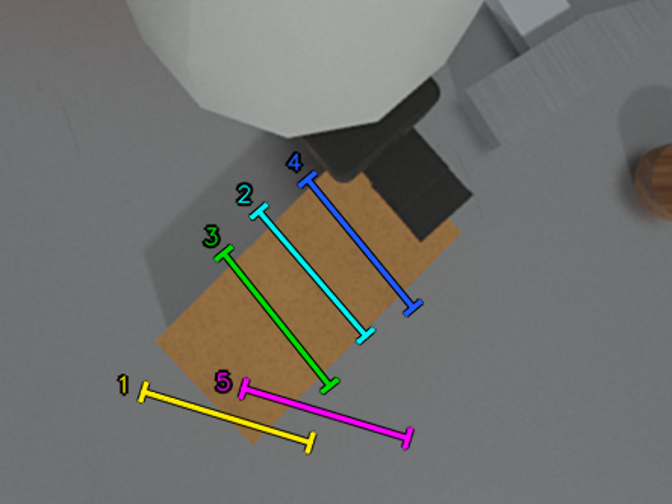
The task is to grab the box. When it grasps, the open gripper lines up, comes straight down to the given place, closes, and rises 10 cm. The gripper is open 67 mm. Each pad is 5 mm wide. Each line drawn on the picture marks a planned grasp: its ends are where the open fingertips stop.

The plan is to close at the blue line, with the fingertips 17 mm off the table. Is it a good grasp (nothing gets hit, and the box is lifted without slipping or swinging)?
Yes.
